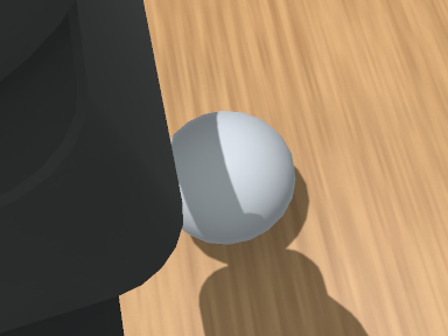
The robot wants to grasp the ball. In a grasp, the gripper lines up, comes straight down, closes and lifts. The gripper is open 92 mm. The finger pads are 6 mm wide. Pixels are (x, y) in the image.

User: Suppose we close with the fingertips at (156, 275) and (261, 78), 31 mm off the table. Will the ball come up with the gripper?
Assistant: Yes
